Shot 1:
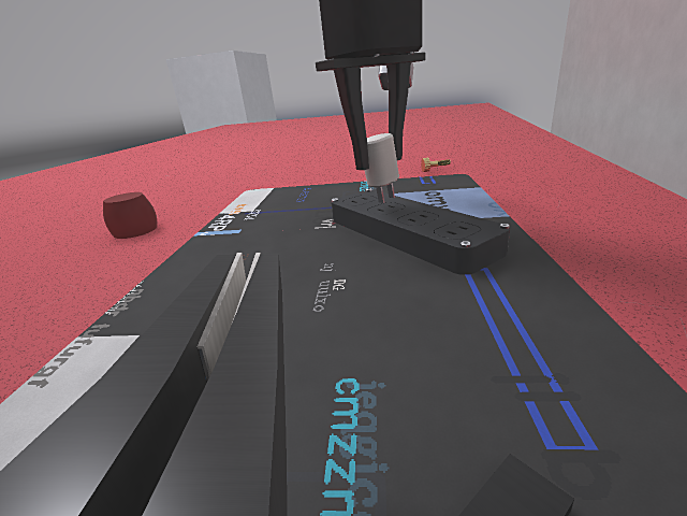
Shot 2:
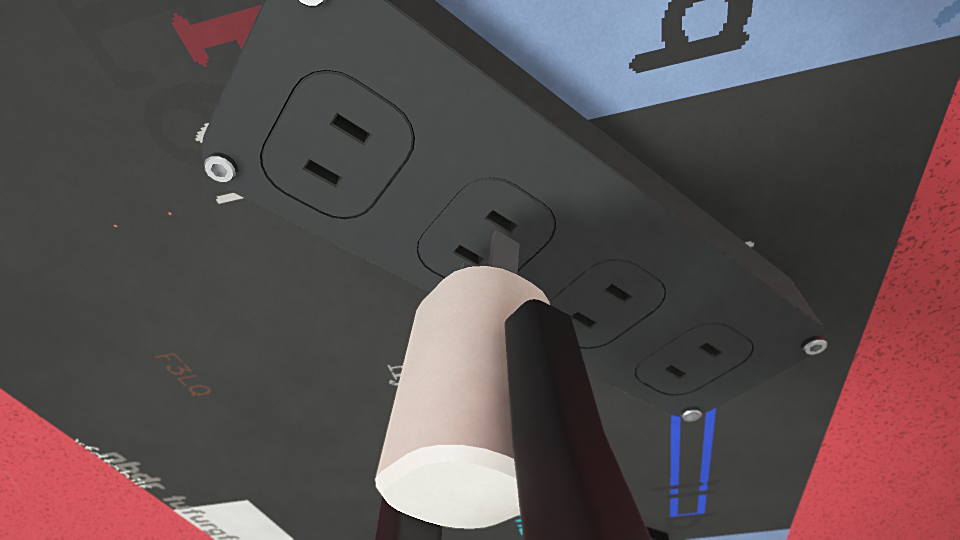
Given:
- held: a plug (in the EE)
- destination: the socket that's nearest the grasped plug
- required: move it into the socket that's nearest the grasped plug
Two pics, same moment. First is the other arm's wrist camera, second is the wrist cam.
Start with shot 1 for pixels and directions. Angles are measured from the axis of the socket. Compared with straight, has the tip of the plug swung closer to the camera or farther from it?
farther

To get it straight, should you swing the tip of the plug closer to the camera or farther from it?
closer

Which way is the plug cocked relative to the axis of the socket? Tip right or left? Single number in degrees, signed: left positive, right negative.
-7.4

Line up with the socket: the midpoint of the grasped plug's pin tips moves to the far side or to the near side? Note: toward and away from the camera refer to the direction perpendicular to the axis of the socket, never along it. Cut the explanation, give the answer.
near side

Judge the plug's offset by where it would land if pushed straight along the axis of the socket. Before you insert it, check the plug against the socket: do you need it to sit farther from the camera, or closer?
Closer
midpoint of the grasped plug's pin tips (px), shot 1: (386, 200)
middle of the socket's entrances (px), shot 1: (386, 208)
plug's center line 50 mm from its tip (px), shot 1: (376, 143)
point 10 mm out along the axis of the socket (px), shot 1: (385, 197)
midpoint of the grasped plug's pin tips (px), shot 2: (489, 254)
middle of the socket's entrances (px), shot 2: (485, 239)
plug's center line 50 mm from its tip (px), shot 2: (461, 468)
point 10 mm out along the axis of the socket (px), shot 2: (486, 267)
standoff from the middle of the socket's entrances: 7 mm
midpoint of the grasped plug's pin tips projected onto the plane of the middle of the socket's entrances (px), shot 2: (488, 234)
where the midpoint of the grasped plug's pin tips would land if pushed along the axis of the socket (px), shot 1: (387, 207)

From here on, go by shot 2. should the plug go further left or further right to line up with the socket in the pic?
further left

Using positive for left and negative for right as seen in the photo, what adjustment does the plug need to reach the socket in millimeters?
+1 mm
